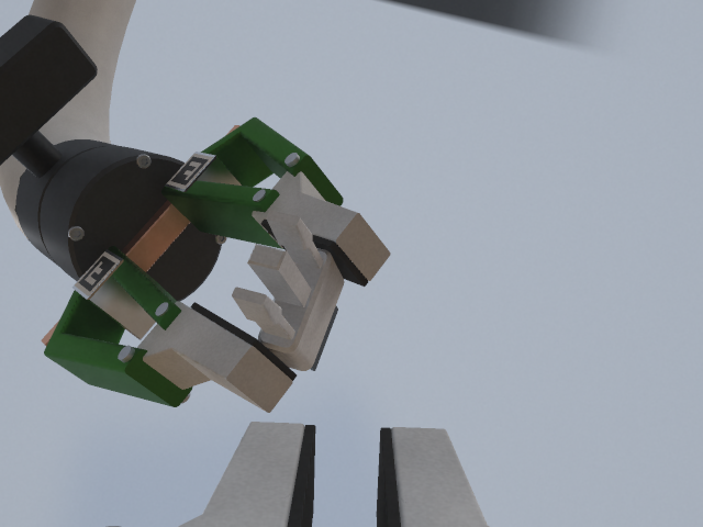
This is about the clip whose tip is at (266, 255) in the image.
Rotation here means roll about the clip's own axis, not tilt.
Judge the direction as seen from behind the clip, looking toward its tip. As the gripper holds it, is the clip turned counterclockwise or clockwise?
clockwise
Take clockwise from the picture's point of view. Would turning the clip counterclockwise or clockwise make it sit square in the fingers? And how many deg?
17 degrees clockwise
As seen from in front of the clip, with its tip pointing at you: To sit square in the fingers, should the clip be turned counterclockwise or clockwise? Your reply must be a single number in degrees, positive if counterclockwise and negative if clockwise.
-17
